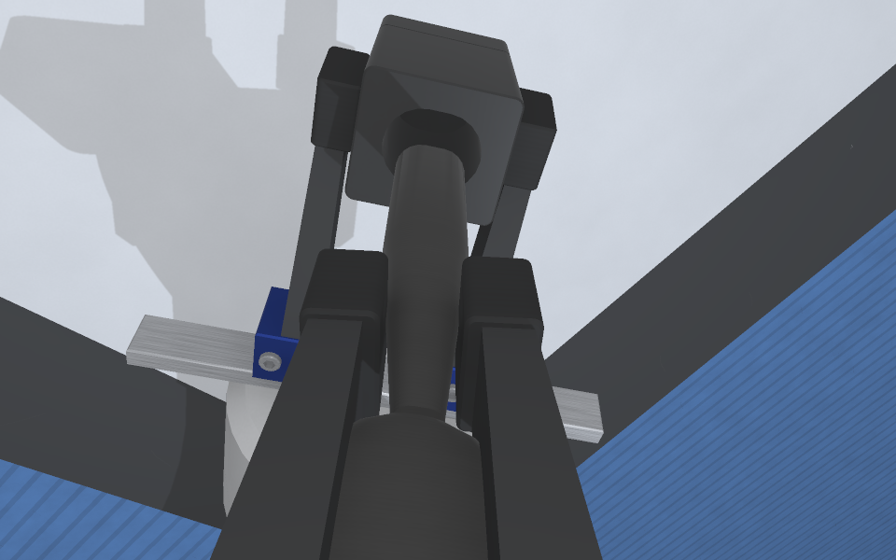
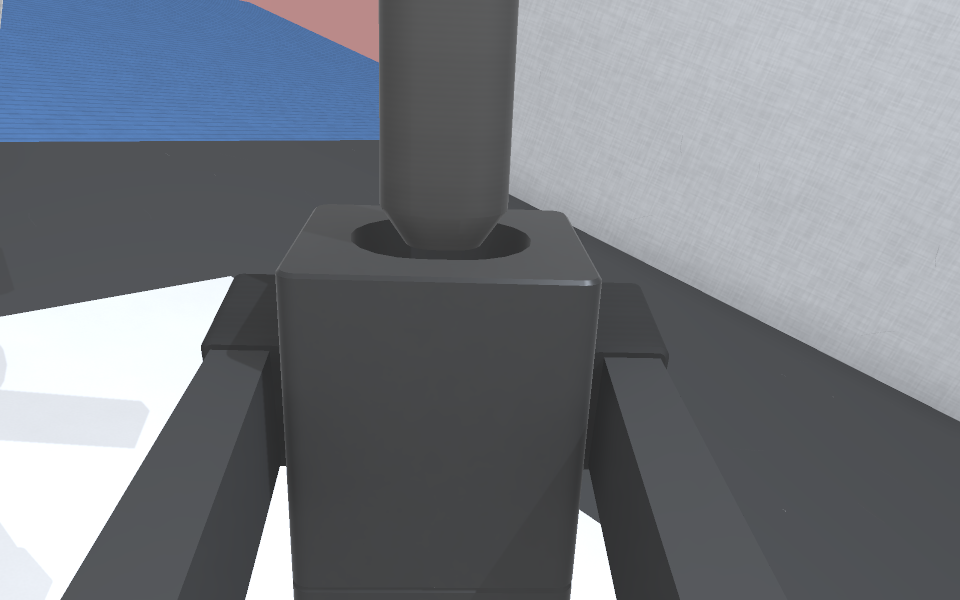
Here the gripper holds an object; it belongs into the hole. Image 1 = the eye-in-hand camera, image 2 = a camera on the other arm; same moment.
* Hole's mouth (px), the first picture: (431, 151)
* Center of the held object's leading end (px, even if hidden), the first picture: (430, 163)
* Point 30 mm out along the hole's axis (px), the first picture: (428, 216)
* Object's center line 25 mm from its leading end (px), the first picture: (427, 217)
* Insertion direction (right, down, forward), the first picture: [0.00, -0.52, 0.85]
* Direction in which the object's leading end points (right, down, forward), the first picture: [-0.01, -0.52, 0.86]
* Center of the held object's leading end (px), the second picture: (443, 242)
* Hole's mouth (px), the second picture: (441, 237)
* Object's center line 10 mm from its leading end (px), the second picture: (445, 148)
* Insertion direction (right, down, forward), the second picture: [-0.04, 0.93, 0.37]
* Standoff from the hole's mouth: 0 mm
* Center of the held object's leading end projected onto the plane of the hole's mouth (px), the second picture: (443, 243)
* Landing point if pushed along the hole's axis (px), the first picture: (430, 163)

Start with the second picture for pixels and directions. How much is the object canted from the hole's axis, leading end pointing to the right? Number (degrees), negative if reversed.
0

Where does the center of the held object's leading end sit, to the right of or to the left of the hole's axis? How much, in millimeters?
0 mm

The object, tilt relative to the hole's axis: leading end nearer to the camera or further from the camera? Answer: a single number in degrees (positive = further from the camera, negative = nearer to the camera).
0

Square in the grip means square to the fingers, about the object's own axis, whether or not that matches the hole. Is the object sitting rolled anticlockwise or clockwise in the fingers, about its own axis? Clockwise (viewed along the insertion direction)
Clockwise

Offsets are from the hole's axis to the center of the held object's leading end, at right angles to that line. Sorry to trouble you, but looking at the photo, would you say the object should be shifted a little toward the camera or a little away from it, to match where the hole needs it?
away

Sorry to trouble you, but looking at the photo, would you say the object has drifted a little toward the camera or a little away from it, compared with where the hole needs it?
toward

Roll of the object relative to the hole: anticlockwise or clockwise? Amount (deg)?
0°

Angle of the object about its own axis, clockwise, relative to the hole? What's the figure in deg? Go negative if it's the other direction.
0

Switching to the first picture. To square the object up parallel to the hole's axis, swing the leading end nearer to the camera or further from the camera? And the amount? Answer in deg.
0°

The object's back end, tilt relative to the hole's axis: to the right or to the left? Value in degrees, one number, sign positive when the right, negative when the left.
0

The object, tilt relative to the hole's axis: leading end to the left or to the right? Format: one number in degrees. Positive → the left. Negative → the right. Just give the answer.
0

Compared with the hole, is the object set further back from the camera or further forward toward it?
Further back

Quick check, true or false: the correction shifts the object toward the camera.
True
